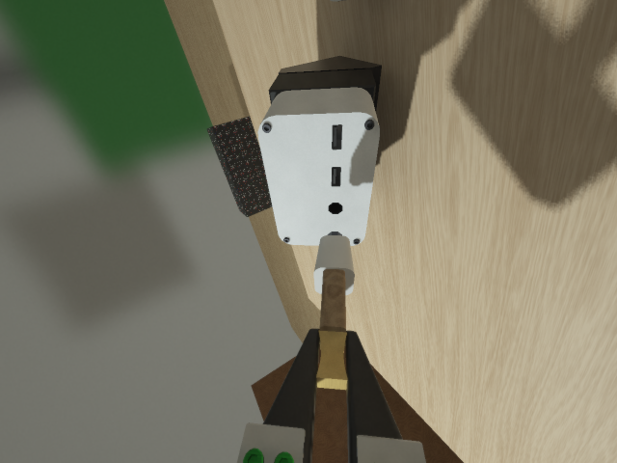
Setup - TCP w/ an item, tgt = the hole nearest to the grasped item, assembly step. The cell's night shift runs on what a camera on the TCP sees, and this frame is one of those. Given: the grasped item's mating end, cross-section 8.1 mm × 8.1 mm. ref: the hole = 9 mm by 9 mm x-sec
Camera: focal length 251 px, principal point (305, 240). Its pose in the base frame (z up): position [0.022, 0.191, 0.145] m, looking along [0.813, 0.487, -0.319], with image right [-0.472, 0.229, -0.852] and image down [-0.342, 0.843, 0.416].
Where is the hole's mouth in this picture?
(335, 208)
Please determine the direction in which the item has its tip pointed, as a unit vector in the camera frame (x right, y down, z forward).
[0.10, -0.72, 0.69]
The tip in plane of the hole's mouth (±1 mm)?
No
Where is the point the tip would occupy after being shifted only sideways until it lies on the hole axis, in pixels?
(334, 236)
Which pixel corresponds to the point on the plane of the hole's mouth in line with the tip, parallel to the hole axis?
(335, 208)
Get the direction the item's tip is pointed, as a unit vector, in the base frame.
[0.76, -0.25, -0.60]
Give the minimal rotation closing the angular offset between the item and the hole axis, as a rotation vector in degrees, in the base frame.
[0, 0, 0]
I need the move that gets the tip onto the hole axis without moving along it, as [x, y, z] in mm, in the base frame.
[0.0, 0.0, 0.0]
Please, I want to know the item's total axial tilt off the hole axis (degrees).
0°
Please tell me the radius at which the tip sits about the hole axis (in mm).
0 mm
